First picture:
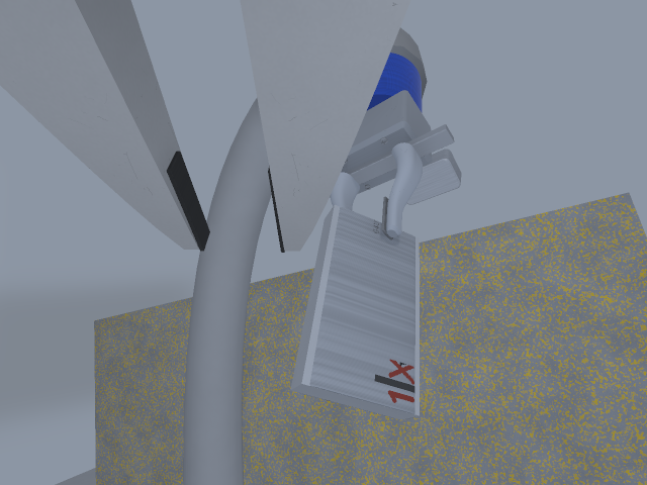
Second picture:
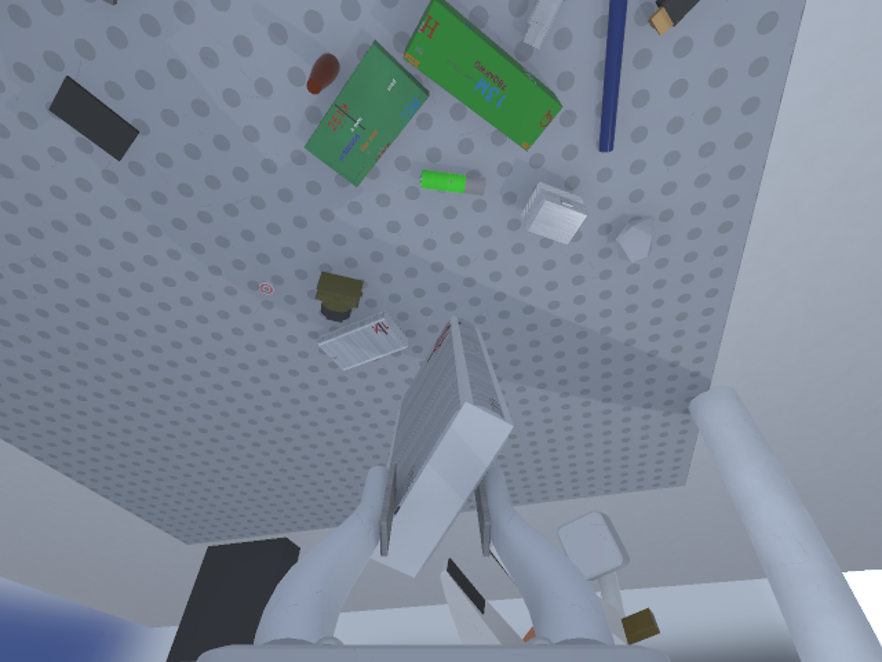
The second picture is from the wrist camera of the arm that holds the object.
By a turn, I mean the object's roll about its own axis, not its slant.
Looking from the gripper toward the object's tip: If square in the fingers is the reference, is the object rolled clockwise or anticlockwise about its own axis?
clockwise
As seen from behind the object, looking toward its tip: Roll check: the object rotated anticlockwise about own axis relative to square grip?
no
